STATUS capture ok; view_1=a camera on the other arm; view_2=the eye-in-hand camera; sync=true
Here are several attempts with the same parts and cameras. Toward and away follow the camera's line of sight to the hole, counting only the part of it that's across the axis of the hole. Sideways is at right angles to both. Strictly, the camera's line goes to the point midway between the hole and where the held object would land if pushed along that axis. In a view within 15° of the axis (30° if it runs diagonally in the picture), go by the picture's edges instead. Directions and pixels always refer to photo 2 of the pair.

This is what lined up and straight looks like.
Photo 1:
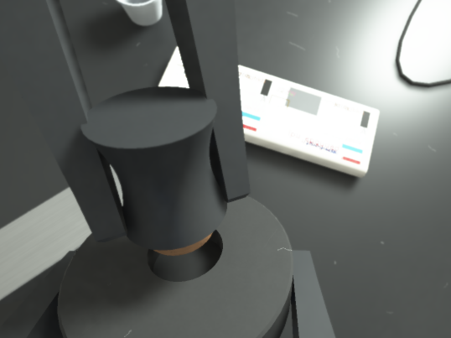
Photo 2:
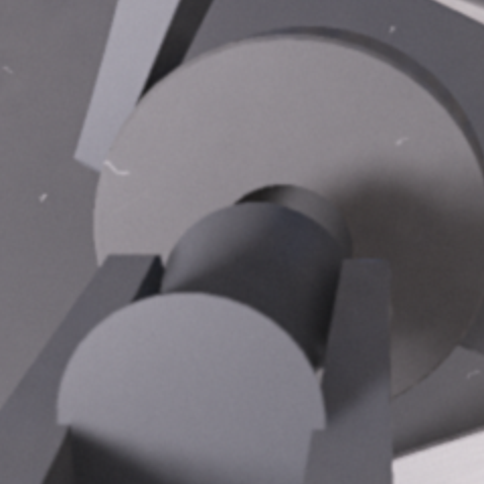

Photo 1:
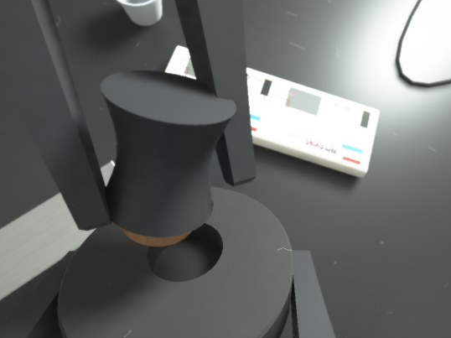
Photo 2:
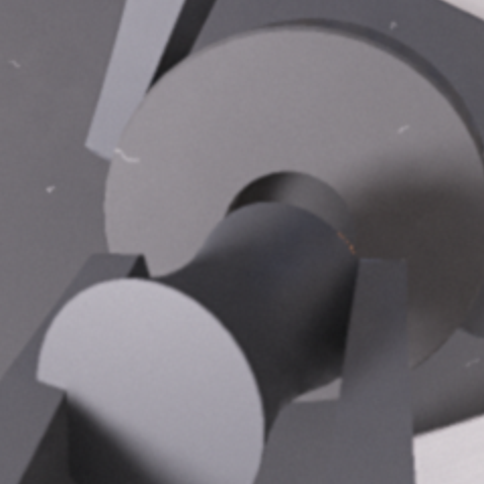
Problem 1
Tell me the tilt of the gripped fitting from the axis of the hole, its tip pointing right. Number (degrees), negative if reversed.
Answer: +15
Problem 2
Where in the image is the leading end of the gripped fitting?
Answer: (305, 277)
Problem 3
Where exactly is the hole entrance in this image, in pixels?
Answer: (289, 236)
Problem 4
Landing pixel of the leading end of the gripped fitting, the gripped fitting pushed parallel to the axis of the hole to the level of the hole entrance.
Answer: (319, 243)
